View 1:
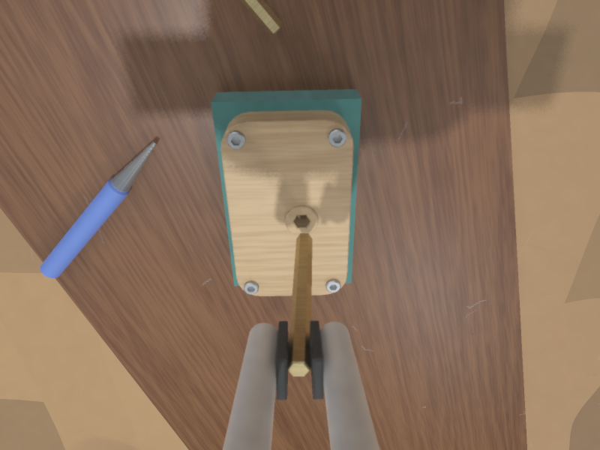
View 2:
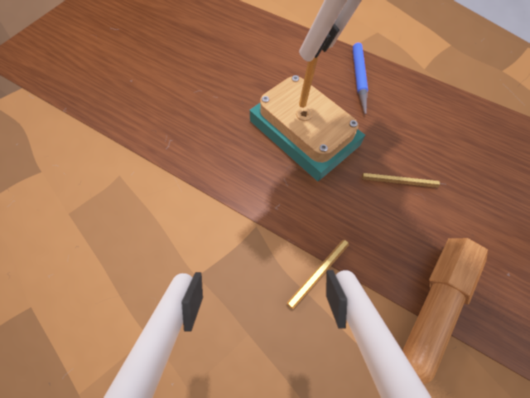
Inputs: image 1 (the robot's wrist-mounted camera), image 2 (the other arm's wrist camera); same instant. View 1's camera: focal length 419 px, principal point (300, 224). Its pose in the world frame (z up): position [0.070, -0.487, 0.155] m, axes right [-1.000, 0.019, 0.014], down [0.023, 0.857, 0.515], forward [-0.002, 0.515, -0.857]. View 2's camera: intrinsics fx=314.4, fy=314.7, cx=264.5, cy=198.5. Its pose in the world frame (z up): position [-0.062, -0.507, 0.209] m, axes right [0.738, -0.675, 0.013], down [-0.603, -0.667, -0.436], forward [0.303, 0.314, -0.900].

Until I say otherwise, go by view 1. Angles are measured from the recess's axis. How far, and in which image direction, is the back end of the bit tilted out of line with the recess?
3° to the left

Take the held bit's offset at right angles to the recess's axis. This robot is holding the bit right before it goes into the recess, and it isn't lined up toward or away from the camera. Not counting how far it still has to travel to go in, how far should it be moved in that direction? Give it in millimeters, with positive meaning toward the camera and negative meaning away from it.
+2.6 mm

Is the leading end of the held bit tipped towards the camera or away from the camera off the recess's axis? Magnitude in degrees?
away, 1°

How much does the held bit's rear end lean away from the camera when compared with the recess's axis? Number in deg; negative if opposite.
-1
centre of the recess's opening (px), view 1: (301, 222)
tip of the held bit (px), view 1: (304, 238)
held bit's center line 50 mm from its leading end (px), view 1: (299, 347)
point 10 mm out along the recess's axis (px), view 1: (302, 237)
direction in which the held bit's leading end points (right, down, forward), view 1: [0.03, -0.50, 0.87]
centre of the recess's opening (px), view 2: (304, 113)
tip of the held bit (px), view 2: (302, 105)
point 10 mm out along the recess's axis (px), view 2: (306, 103)
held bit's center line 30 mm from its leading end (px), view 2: (310, 72)
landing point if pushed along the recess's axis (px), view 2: (301, 111)
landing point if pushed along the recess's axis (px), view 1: (304, 228)
